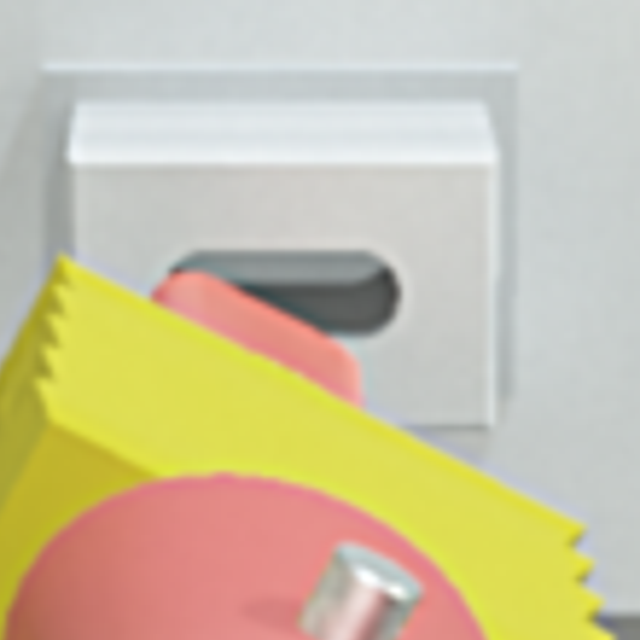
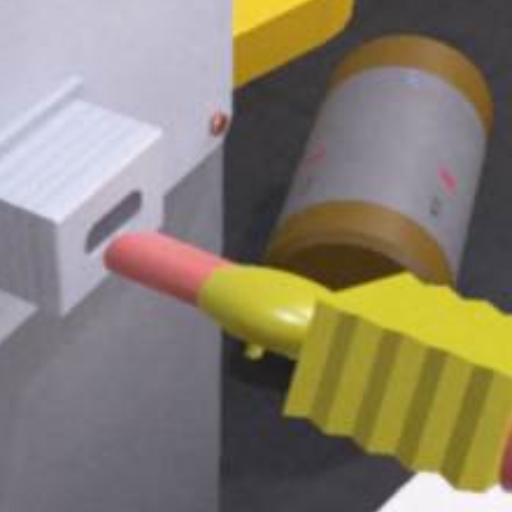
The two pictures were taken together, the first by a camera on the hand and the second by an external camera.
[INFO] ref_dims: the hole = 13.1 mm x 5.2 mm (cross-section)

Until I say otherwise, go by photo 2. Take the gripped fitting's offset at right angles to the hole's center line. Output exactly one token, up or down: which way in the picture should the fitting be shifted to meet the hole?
up
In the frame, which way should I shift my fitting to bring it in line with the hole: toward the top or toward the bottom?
top
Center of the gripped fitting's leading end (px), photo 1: (253, 344)
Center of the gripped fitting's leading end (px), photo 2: (128, 249)
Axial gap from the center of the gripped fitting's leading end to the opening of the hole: 3.3 mm
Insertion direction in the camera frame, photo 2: [-0.83, -0.34, 0.45]
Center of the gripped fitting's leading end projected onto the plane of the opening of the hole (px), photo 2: (107, 241)
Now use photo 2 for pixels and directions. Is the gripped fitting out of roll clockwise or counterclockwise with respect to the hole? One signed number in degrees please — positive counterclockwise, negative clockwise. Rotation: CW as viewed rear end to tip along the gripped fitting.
-28
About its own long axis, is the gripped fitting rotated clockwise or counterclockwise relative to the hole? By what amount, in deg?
Clockwise, 28 degrees
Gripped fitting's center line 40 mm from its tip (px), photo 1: (253, 572)
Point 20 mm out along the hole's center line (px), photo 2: (245, 275)
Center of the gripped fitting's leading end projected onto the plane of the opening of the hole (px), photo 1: (253, 328)
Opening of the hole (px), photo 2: (114, 223)
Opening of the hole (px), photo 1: (282, 294)
